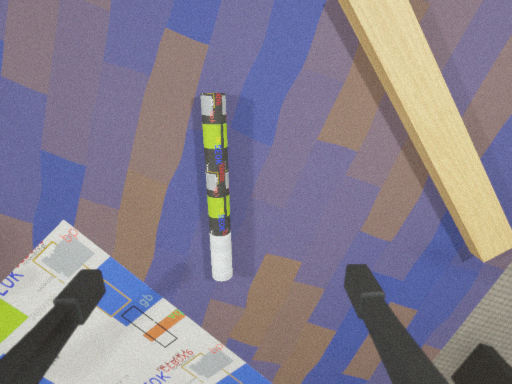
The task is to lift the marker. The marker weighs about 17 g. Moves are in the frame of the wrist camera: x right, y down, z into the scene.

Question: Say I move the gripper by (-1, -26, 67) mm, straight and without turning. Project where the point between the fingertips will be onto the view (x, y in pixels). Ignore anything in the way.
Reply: (234, 201)

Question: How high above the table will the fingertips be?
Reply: 45 mm

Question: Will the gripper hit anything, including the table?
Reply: No
